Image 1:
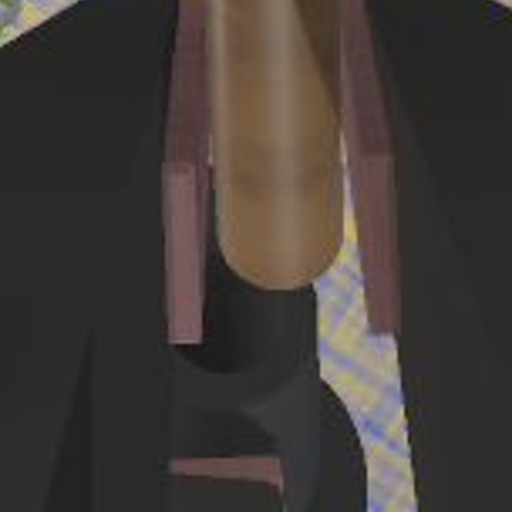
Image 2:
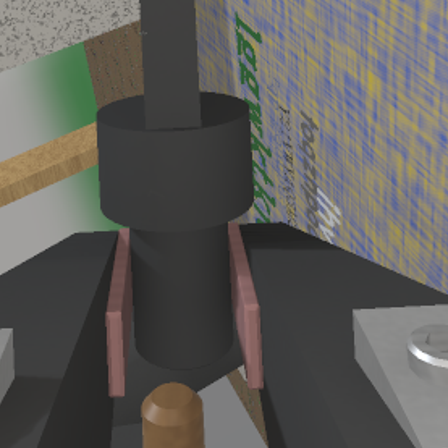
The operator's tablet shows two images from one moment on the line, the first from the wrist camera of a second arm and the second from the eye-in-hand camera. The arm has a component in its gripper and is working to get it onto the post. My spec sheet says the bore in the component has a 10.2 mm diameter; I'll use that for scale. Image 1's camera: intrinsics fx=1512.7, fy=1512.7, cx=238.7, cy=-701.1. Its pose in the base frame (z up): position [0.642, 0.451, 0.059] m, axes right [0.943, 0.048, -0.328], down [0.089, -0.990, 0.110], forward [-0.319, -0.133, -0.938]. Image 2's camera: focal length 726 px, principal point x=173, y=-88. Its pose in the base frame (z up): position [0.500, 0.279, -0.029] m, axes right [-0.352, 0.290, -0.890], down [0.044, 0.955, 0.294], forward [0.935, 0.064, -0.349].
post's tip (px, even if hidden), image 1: x=281, y=242
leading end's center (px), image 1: x=226, y=310
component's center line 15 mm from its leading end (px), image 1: x=230, y=427
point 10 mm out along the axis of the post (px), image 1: x=284, y=327
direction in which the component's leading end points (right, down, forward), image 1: [-0.02, -0.93, -0.37]
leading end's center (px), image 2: x=184, y=340
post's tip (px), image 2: x=171, y=395
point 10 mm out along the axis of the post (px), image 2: x=168, y=332
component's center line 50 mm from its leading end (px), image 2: x=168, y=19
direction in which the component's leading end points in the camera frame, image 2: [0.05, 1.00, -0.01]
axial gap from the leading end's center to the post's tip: 11 mm
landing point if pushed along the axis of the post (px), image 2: x=187, y=414
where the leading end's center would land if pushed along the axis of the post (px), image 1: x=220, y=215
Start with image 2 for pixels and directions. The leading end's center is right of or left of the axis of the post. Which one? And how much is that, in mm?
right, 2 mm
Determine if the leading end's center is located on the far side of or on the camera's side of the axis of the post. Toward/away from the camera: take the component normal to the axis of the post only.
camera's side
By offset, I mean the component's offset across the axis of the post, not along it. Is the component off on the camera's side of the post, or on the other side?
the camera's side
